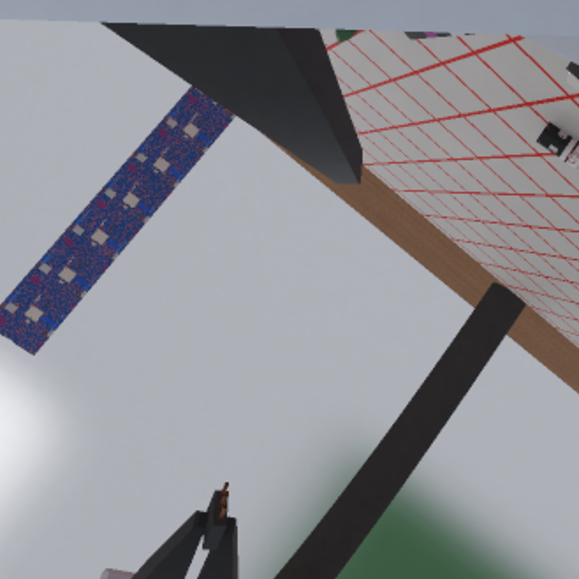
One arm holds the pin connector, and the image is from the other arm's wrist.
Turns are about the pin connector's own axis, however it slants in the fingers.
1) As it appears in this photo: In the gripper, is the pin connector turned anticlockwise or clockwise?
anticlockwise

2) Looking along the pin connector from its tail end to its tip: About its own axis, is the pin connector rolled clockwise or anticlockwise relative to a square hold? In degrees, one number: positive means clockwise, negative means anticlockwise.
9
